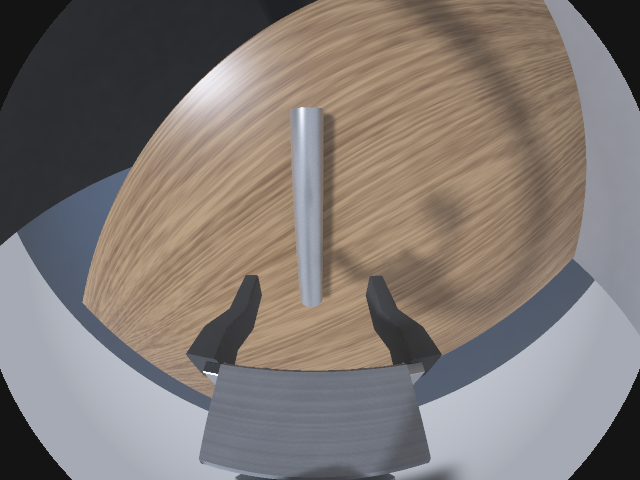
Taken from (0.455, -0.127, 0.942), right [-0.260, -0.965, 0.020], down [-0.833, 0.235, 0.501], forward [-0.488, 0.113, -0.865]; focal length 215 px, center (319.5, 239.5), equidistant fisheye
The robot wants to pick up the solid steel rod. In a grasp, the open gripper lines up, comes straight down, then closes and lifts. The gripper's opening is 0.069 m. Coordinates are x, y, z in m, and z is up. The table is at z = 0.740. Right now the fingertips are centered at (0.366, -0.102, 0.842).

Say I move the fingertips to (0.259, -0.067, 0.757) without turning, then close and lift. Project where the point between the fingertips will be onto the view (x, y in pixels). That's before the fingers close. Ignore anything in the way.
(311, 307)

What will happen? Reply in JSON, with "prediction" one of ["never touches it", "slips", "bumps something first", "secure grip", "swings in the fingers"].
{"prediction": "never touches it"}

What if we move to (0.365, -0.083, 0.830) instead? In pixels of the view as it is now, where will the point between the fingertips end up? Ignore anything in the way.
(288, 283)

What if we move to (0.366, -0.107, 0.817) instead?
(321, 262)

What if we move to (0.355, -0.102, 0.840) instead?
(318, 298)

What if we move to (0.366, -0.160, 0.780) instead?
(379, 222)
